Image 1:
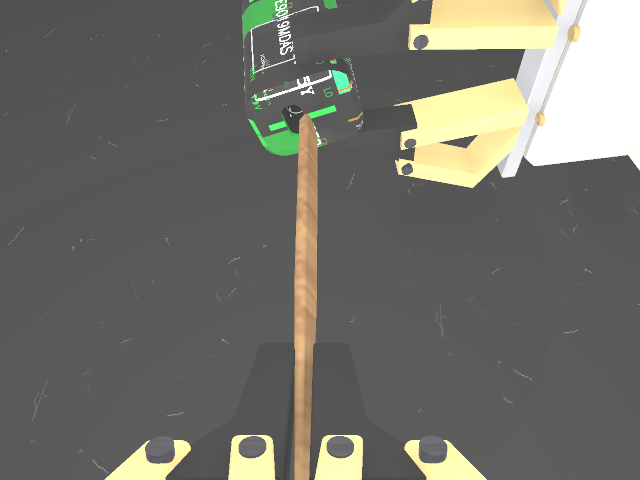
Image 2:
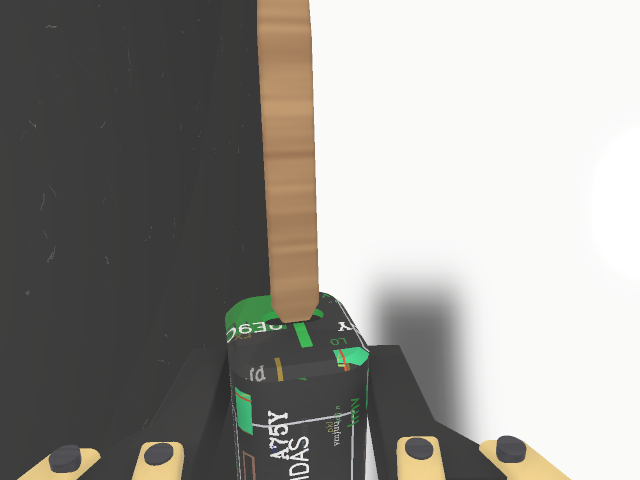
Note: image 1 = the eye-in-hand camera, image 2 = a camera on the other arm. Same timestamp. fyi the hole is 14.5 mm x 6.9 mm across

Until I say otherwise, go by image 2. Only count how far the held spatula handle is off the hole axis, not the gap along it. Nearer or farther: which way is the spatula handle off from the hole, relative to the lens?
Nearer
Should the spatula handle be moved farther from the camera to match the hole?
Yes
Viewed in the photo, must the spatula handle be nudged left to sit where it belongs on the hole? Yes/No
Yes
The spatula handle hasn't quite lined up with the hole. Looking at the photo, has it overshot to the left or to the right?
It has overshot to the right.
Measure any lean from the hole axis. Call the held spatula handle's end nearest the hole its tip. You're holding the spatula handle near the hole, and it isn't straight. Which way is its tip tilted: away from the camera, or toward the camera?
toward
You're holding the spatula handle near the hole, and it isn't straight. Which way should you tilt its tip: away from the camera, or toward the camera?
away
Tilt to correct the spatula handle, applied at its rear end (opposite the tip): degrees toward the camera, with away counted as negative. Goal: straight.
6°
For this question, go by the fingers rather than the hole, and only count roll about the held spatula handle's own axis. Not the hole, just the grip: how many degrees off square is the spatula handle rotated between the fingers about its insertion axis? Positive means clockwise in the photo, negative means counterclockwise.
-18°
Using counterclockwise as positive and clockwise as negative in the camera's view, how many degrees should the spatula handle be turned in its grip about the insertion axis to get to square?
-18°
